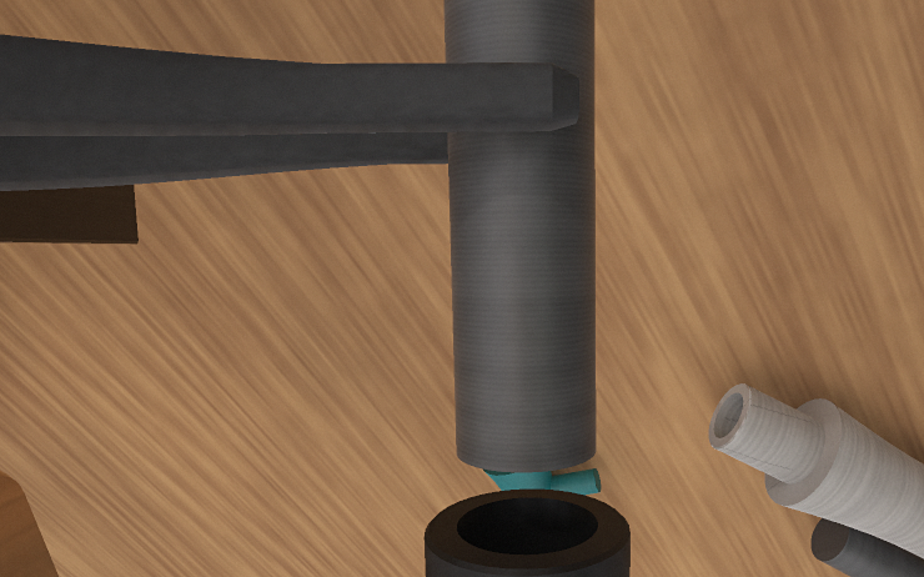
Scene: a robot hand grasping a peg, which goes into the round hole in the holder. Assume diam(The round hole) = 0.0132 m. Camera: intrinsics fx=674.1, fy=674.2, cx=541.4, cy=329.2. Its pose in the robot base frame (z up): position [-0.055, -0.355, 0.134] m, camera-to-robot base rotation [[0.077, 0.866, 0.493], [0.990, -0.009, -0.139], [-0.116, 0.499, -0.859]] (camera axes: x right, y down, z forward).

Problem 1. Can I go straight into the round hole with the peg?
Yes. It's lined up and straight, so push it straight in.

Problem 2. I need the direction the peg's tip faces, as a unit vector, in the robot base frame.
[0.92, -0.01, 0.39]

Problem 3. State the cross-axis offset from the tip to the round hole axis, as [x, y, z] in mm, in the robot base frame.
[0.0, 0.0, 0.0]

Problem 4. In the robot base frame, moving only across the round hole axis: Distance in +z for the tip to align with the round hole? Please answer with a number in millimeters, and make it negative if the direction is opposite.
0.0
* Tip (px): [526, 449]
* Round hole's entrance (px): [527, 523]
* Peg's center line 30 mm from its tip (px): [521, 116]
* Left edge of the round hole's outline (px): [456, 524]
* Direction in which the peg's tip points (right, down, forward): [0.01, 0.99, 0.12]
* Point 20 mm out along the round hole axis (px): [524, 311]
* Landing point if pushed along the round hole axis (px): [527, 523]
